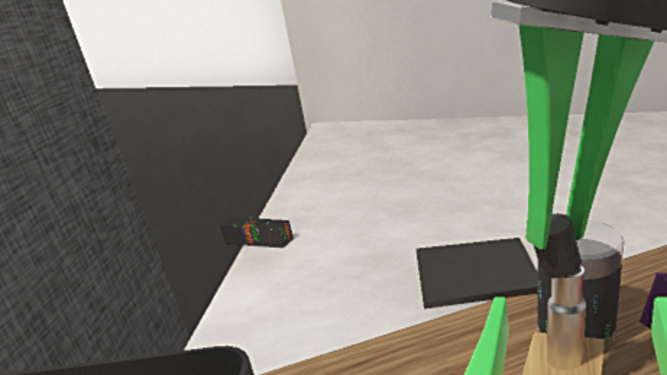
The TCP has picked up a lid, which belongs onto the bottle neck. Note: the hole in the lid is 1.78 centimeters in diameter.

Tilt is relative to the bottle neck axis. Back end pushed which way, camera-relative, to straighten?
Away from the camera.
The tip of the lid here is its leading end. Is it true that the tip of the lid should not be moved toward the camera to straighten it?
No
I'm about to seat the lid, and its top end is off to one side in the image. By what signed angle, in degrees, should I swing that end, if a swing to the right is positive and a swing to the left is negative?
15°
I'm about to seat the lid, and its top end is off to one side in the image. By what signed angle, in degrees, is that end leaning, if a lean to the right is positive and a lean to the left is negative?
-15°
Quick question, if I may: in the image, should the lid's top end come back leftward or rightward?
It should come back 15° rightward.
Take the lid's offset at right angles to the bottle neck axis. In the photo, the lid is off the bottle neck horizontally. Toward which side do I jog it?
The right side
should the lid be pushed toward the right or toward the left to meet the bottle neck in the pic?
toward the right
